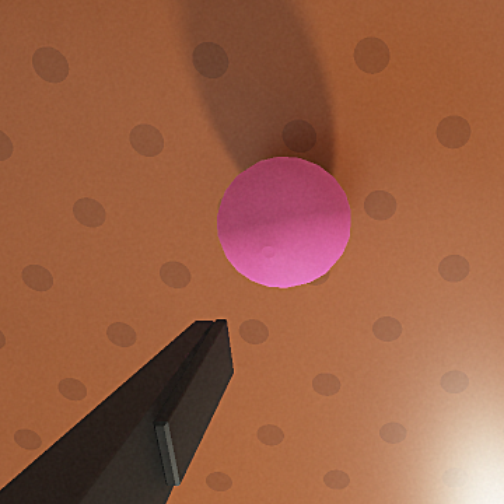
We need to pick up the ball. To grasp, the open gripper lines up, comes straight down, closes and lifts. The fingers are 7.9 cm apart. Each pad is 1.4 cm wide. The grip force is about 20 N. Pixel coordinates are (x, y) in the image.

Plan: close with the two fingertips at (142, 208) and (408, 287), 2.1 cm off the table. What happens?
It's held firmly, and lifts cleanly.
